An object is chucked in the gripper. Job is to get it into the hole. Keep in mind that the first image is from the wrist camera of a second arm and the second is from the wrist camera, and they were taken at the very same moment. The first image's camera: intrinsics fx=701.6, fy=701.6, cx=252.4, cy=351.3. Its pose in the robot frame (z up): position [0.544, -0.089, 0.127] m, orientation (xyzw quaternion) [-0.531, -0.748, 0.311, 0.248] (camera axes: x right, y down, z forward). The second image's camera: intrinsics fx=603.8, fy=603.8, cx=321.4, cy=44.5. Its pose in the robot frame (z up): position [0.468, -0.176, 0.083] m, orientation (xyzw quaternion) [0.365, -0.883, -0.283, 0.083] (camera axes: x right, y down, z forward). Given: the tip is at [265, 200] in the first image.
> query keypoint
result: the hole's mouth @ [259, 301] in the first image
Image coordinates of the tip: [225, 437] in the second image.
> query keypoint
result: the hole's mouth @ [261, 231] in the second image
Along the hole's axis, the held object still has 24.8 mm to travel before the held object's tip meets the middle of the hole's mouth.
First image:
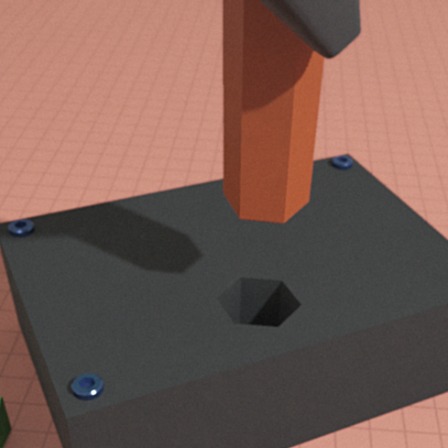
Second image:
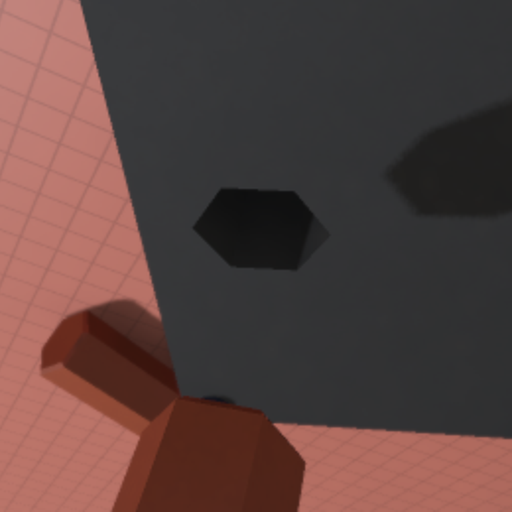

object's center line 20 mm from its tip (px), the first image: [270, 105]
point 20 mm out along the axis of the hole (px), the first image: [263, 222]
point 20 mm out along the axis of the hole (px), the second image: [233, 387]
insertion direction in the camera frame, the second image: [0.06, -0.56, 0.83]
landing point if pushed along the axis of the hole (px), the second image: [261, 232]
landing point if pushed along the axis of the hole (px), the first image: [259, 301]

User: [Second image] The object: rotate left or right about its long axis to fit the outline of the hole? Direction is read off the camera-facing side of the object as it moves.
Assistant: left

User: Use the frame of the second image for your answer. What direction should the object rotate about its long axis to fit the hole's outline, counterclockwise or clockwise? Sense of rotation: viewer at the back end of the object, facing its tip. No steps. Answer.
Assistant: counterclockwise

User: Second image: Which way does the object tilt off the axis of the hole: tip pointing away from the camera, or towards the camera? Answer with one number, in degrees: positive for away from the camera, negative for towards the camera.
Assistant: 2.4

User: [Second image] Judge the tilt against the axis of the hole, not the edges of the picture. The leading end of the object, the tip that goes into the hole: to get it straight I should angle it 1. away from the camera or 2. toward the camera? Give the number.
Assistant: 2
